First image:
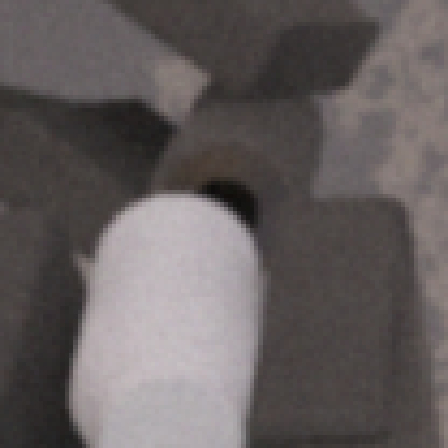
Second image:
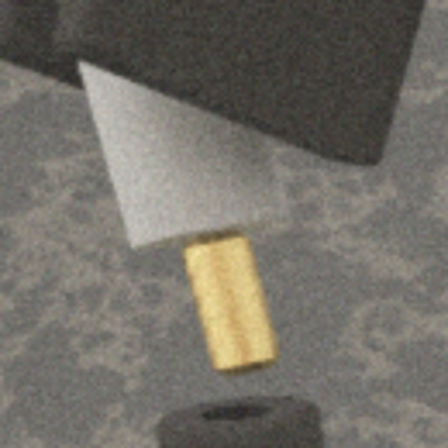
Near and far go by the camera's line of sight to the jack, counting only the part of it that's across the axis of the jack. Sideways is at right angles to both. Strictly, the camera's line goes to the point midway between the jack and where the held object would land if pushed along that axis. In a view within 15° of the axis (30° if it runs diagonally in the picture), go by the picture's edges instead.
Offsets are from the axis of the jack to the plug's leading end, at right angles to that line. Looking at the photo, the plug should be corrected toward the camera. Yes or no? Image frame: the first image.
Yes

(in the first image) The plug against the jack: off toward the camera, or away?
away

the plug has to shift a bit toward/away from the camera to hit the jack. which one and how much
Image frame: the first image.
toward, 2.0 mm

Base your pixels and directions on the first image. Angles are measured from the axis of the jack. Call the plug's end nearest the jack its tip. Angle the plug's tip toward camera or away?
toward

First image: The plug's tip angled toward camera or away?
away

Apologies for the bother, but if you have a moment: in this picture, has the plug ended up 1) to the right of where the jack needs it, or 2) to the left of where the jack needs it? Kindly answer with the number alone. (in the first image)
2

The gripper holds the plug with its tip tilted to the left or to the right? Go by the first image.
The tip is tilted to the left.

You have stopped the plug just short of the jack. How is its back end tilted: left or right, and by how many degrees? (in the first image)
Right, 6°
